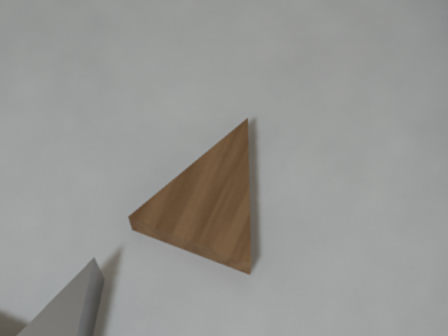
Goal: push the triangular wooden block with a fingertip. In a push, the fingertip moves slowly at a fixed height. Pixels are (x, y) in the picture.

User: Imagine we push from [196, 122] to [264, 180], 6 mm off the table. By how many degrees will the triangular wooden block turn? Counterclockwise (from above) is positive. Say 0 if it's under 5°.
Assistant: -49
